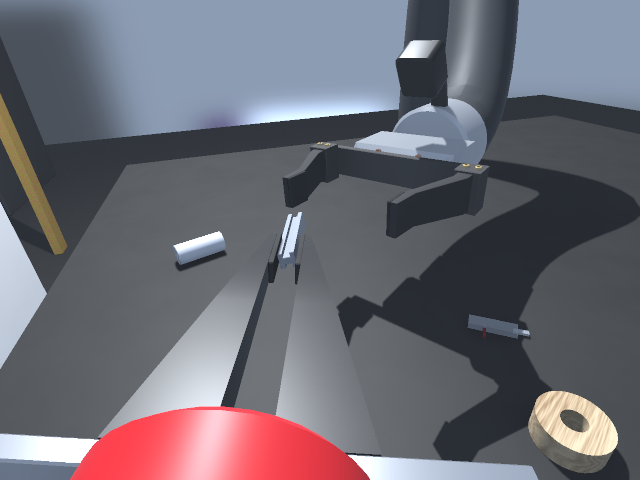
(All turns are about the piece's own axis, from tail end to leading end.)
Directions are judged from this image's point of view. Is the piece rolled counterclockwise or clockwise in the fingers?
Counterclockwise

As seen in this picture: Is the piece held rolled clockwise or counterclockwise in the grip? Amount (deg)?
Counterclockwise, 15°

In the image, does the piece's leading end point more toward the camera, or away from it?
Away
